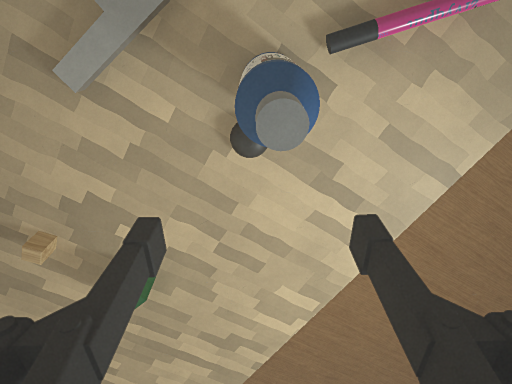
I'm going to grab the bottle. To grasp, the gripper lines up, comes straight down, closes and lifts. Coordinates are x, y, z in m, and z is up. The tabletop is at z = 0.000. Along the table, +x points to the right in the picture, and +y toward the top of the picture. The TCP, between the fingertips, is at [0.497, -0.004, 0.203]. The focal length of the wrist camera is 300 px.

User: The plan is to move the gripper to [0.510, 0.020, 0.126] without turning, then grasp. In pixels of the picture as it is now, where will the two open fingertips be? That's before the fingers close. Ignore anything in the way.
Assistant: [218, 120] and [342, 118]

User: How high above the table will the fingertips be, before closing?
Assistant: 0.126 m

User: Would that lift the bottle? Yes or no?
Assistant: Yes

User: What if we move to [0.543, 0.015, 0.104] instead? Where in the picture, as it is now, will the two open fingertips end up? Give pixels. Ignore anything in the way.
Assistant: [272, 118] and [383, 117]

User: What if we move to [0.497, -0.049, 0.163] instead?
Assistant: [194, 256] and [319, 254]

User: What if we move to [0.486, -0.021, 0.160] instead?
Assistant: [170, 213] and [302, 211]
